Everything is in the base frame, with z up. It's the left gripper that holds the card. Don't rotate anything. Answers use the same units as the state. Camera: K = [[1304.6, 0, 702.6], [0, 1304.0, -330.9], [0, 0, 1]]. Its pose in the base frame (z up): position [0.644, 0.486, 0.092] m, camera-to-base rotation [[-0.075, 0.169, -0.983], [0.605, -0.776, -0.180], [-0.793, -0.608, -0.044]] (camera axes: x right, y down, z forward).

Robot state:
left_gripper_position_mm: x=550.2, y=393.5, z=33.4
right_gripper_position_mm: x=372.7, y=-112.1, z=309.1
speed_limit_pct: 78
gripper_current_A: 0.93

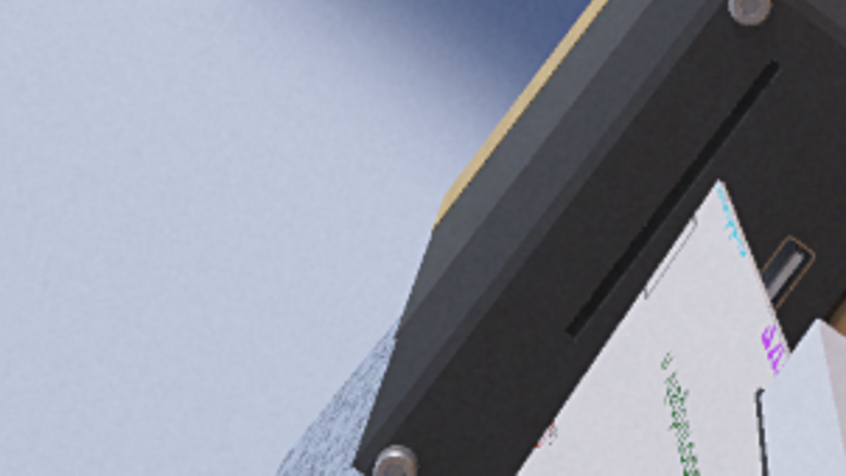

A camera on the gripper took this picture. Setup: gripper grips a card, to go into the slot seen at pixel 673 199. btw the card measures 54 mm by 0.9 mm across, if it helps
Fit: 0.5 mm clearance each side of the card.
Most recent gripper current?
0.93 A
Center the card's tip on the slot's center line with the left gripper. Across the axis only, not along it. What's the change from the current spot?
x=-2.0, y=9.8, z=-5.1
